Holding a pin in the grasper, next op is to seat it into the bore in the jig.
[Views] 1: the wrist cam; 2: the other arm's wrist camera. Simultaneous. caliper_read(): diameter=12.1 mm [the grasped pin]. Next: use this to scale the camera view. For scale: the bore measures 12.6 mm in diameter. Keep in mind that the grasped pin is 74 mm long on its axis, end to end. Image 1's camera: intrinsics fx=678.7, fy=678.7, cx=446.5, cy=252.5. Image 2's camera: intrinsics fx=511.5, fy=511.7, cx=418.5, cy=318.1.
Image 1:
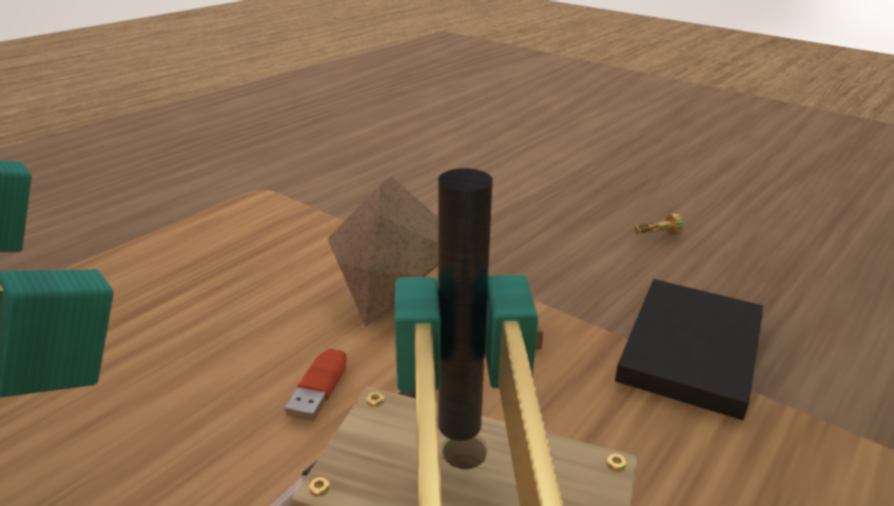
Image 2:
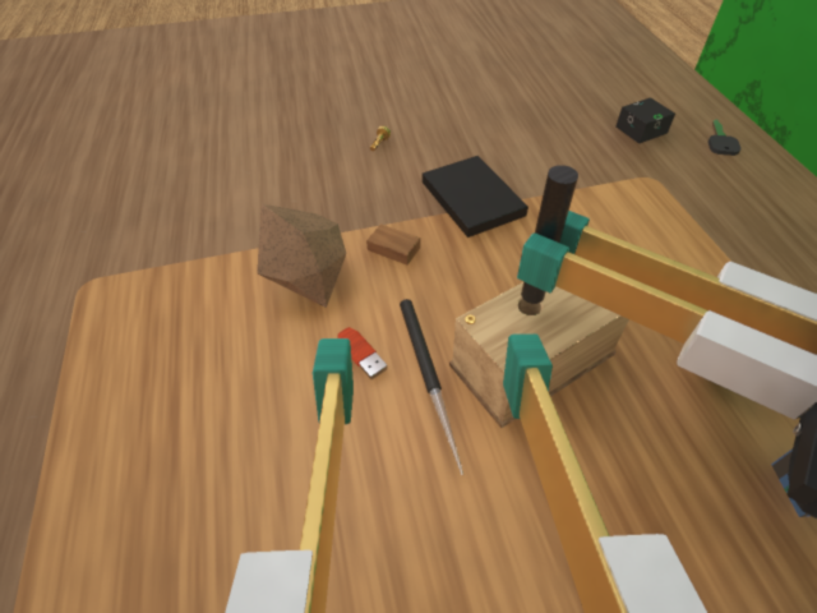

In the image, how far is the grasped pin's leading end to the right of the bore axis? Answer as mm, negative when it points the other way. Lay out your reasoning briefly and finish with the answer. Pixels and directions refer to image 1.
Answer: Tip at (459,424), bore at (464,450)
Gap along the axis ≈ 10.8 mm
Pushed straight in, it lands at (459,452)
Its miss has a component of 5.8 px to the left
Scale that way ≈ 3.52 px/mm
Offset = 5.8 / 3.52 = 1.6 mm
Final answer: -1.6

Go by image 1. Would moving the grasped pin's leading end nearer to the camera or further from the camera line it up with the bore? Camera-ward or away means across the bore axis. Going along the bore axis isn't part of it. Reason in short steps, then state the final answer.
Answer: Image 1: tip at (459,424), bore at (464,450)
Image 2: tip at (532,294), bore at (529,305)
Let g be the gap along the axis, d the offset away from image 1's camera, and s the offset to the right in image 1
s ≈ -1.6 mm
In image 1 it looks 6.8 mm out along the axis: 0.68 g + 0.73 d = 6.8
In image 2 it looks 0.1 mm across the axis (right is positive): -0.93 d + 0.36 s = 0.1
Solving: g = 10.8 mm, d = -0.7 mm
Final answer: further

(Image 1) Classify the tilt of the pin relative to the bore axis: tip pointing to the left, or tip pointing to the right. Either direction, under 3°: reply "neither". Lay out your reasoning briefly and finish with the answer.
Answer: Tip at (459,424)
50 mm back along its center line: (463,271)
If it were straight, that would be at (463,271)
The difference has a component of 0.0 px to the right
At about 4.2 px/mm, that's 0.0 / 4.2 = 0.0 mm
Its tail end leans asin(0.0 / 50) = 0° that way
Final answer: neither
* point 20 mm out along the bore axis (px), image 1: (466,397)
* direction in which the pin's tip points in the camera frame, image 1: [-0.01, 0.86, 0.51]
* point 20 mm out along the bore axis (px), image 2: (536,280)
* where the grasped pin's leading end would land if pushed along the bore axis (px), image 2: (529,308)
